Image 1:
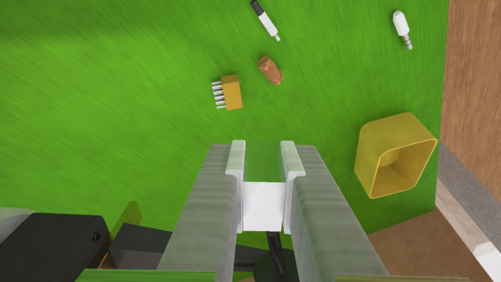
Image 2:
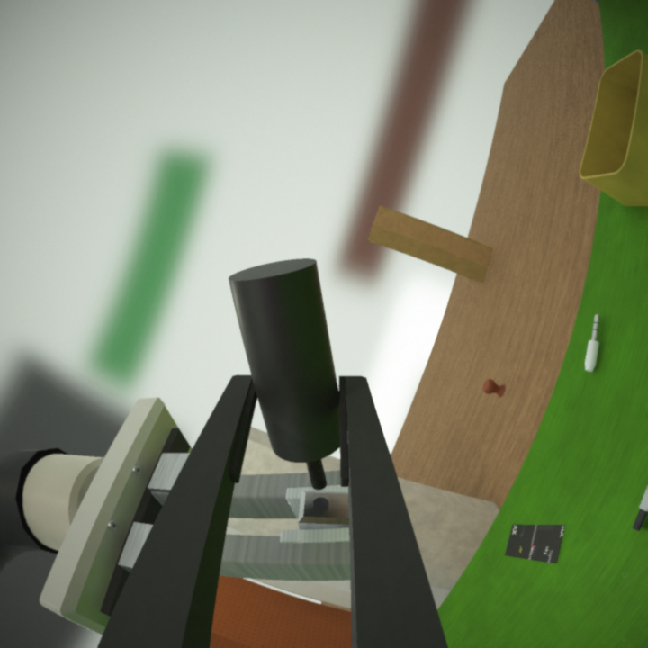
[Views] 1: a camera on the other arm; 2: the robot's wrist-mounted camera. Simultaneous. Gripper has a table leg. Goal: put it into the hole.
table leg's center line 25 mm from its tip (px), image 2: (307, 435)
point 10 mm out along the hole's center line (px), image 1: (261, 233)
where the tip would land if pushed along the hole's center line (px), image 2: (320, 494)

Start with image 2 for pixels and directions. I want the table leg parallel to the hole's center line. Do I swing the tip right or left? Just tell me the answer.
left

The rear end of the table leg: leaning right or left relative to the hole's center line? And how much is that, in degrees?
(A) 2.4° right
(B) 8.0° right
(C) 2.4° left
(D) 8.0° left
D

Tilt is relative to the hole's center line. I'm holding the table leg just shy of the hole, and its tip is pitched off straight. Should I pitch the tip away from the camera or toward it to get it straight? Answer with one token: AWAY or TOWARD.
AWAY

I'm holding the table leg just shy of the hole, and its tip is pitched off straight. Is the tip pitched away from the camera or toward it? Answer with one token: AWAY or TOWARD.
TOWARD
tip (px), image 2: (319, 485)

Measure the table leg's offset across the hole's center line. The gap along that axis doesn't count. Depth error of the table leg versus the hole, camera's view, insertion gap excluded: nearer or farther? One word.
farther

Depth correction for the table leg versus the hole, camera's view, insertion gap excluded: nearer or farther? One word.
nearer
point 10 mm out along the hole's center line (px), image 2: (320, 491)
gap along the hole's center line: 7.2 mm

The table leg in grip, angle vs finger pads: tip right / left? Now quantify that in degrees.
8.7° right
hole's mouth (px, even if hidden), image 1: (262, 218)
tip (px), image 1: (272, 230)
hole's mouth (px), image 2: (320, 504)
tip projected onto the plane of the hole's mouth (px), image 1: (272, 219)
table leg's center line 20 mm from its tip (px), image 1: (278, 263)

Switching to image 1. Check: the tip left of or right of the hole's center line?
right
